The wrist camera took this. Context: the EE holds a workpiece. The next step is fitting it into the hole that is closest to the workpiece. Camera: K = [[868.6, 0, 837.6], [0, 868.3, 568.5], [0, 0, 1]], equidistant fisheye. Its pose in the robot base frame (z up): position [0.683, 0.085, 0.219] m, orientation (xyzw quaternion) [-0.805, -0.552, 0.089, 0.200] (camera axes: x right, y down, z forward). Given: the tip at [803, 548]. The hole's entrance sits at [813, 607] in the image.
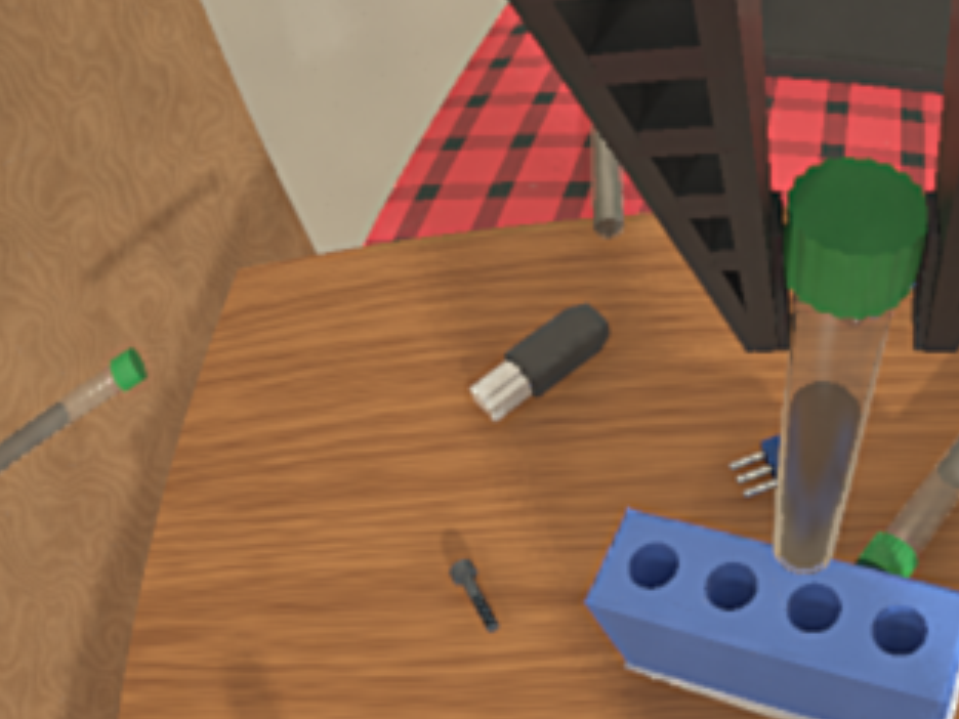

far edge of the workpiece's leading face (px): [799, 523]
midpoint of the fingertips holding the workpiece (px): [851, 329]
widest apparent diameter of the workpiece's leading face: 55 px
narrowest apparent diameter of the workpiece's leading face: 51 px
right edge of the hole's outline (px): [841, 603]
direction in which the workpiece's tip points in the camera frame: [-0.10, 0.36, 0.93]
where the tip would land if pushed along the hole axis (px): [813, 608]

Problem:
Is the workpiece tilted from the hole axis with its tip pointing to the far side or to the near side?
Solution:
far side

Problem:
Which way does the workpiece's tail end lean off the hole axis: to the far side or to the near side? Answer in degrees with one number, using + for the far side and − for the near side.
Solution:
-7

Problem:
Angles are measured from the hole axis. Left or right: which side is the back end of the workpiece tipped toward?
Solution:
Right

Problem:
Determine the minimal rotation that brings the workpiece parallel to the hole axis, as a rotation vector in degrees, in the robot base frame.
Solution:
[5, -9, 0]

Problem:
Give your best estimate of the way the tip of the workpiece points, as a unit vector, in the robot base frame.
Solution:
[-0.07, 0.01, -1.00]
